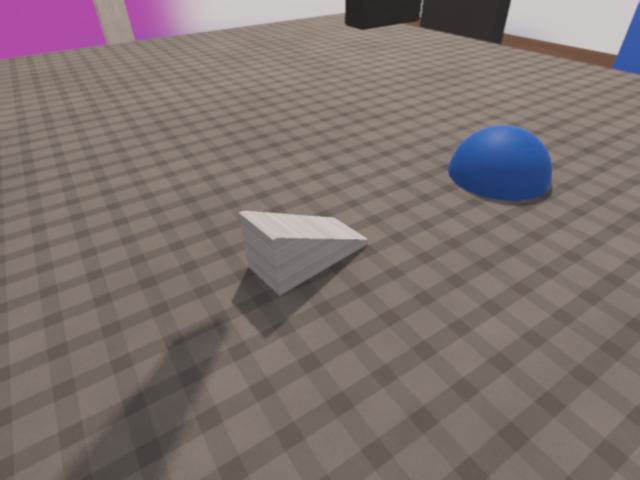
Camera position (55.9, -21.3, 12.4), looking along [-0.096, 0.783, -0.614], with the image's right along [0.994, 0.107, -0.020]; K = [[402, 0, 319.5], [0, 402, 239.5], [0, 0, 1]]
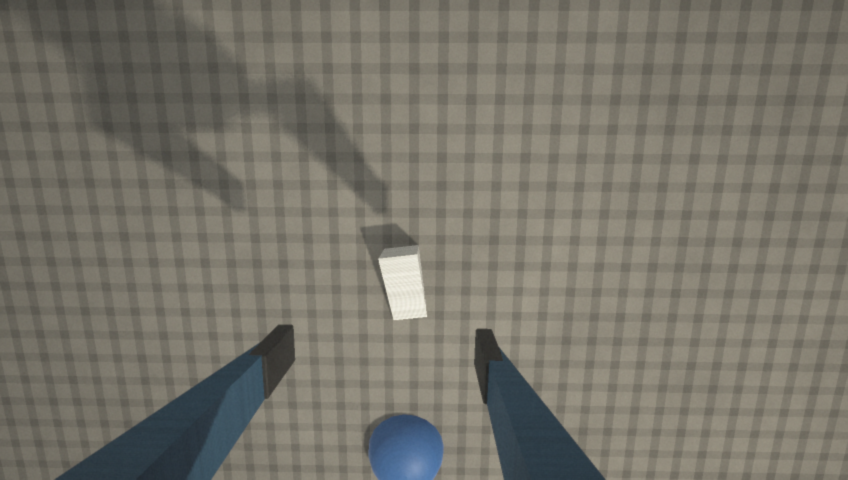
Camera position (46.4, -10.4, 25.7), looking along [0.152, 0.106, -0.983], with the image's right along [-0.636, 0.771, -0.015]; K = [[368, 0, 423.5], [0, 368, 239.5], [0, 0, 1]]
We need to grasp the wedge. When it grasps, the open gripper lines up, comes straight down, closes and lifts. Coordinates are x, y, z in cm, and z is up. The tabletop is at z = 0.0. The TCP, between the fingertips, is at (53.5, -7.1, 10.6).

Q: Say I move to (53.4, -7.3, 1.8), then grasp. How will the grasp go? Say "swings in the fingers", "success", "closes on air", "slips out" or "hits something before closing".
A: success

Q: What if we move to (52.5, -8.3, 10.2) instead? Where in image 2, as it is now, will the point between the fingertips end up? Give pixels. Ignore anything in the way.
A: (379, 309)

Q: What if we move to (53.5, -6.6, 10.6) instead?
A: (393, 352)

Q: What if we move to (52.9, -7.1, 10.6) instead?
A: (393, 334)

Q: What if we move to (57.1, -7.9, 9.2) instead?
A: (330, 374)

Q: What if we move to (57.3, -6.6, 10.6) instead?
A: (343, 410)

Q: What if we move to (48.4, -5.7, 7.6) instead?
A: (476, 262)

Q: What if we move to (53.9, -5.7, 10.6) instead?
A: (403, 369)
